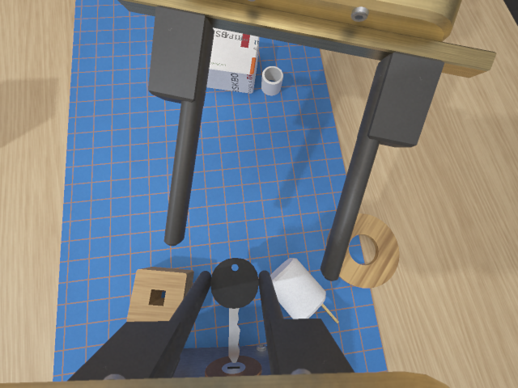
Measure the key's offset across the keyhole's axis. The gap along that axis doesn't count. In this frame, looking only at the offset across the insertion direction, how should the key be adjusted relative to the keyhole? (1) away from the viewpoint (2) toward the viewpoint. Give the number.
2
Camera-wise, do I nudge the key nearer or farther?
nearer
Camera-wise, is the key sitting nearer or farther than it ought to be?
farther
